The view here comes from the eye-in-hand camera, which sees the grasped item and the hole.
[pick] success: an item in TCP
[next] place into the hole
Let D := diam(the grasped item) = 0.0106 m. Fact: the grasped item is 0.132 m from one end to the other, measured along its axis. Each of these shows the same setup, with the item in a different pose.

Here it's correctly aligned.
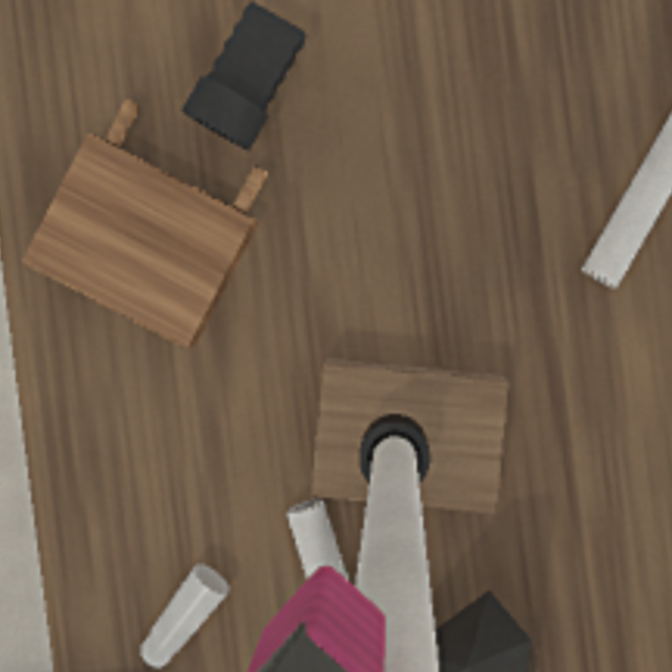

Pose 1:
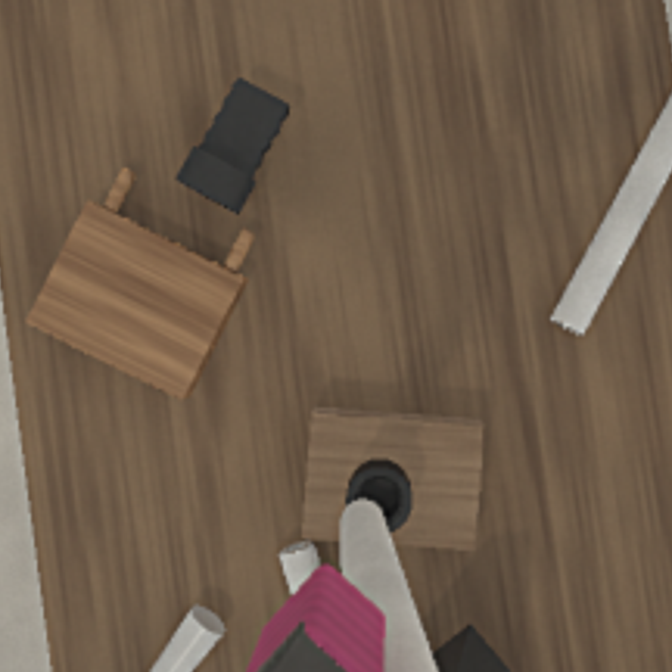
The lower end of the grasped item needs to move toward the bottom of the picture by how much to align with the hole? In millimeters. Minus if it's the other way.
-1

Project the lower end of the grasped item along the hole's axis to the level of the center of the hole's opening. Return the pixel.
[363, 506]

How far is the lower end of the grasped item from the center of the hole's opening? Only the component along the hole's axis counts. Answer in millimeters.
Hard to tell from nearly end-on: roughly 8 to 32 mm. A look from the side would settle it.

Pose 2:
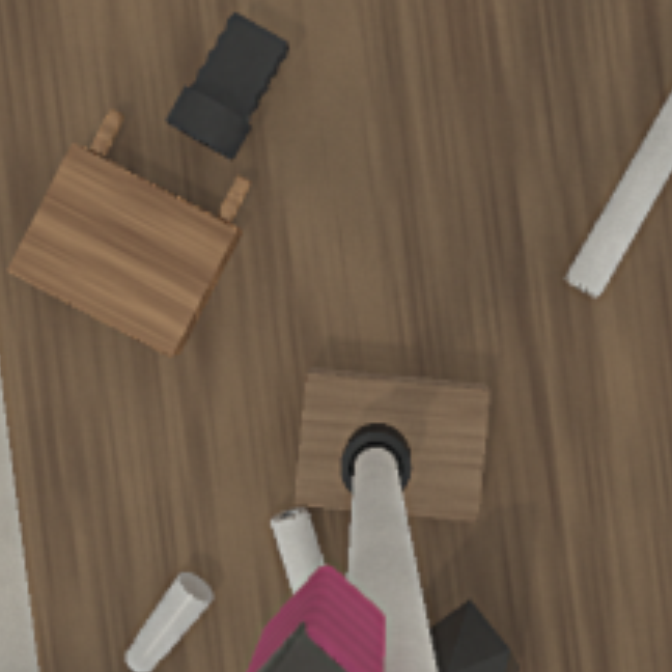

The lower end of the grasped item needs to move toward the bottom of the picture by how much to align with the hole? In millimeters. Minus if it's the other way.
0

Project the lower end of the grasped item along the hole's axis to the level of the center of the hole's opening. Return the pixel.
[375, 468]

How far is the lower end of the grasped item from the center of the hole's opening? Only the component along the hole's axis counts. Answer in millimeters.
Hard to tell from nearly end-on: roughly 0 to 16 mm. A look from the side would settle it.

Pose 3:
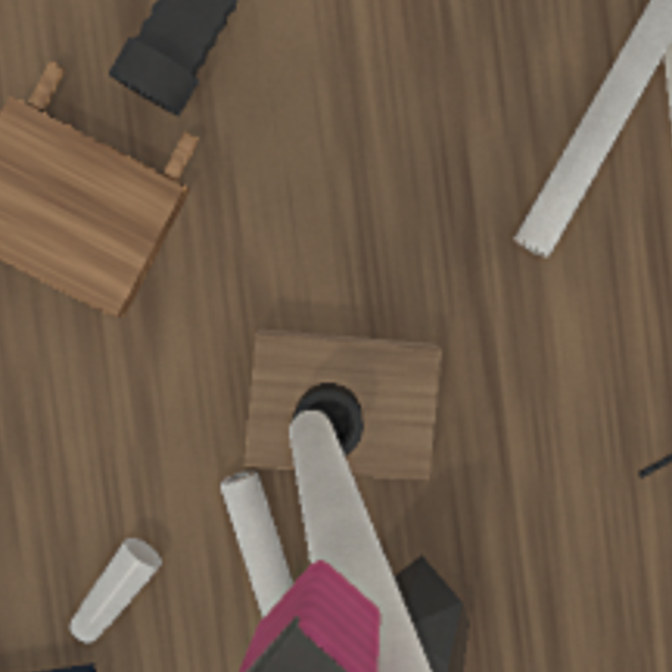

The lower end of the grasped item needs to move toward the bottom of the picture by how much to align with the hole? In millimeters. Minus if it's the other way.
-1

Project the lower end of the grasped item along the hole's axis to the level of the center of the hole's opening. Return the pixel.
[311, 430]

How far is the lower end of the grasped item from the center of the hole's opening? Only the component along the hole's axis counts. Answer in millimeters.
Hard to tell from nearly end-on: roughly 0 to 16 mm. A look from the side would settle it.

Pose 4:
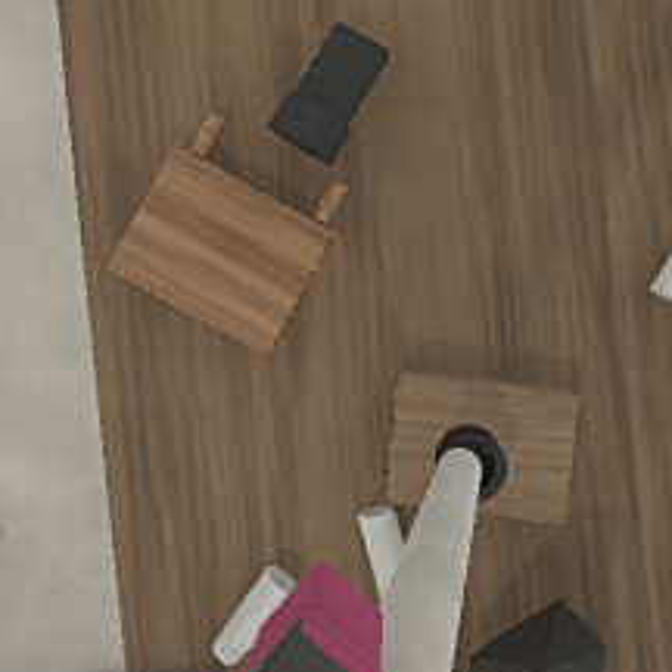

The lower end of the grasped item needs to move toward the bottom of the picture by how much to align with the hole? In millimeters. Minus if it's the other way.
1

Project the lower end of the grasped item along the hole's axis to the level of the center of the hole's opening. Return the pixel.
[457, 462]

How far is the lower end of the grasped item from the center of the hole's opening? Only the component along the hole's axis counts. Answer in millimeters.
Hard to tell from nearly end-on: roughly 1 to 23 mm. A look from the side would settle it.

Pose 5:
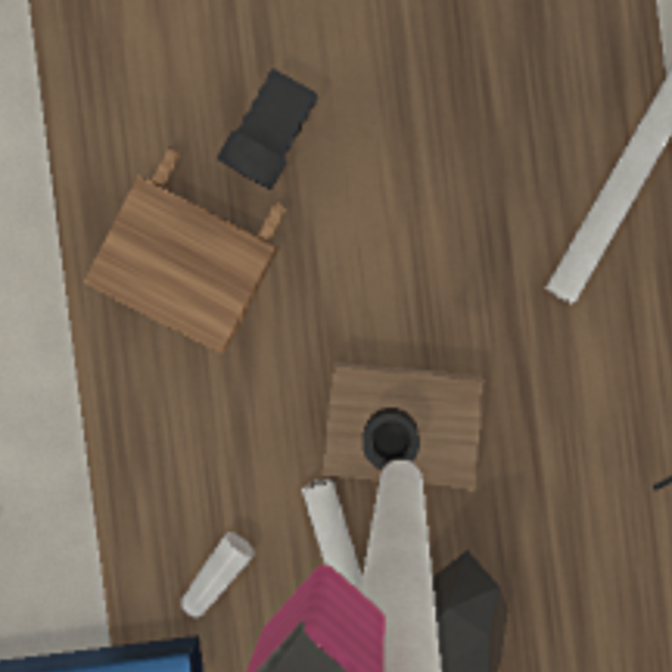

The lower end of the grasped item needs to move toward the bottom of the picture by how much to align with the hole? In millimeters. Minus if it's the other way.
0

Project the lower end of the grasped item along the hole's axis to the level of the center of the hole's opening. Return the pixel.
[400, 443]

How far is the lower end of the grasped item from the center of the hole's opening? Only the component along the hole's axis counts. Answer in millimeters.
Hard to tell from nearly end-on: roughly 40 to 66 mm. A look from the side would settle it.

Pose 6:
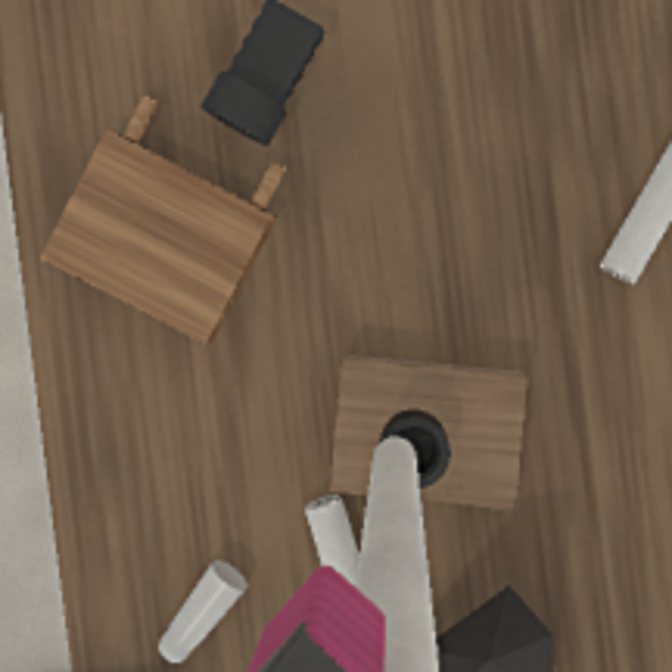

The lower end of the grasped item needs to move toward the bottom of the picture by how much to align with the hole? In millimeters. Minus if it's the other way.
-1

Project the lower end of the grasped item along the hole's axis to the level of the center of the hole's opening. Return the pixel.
[394, 458]

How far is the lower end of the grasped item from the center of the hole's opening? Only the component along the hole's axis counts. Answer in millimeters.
Hard to tell from nearly end-on: roughly 0 to 15 mm. A look from the side would settle it.

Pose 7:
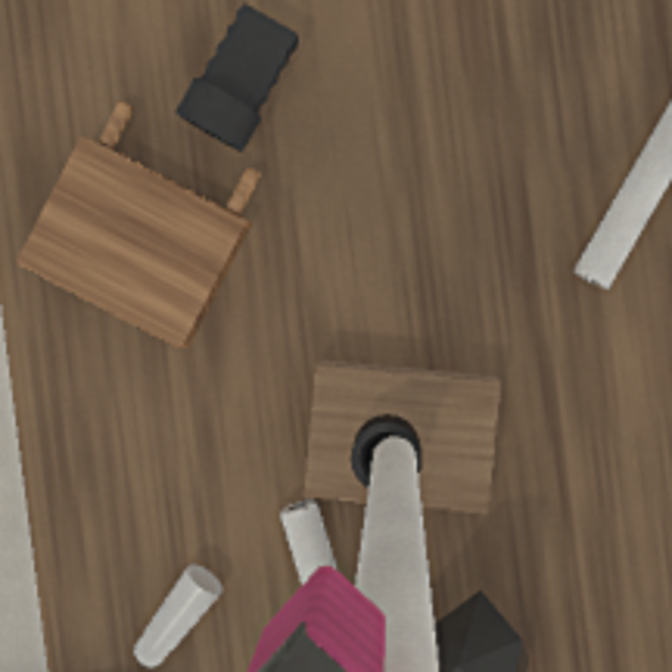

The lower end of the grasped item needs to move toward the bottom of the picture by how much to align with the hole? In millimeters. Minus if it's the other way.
0

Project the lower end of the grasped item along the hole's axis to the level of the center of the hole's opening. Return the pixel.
[394, 457]

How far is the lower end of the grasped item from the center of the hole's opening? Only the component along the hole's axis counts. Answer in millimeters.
Hard to tell from nearly end-on: roughly 0 to 16 mm. A look from the side would settle it.
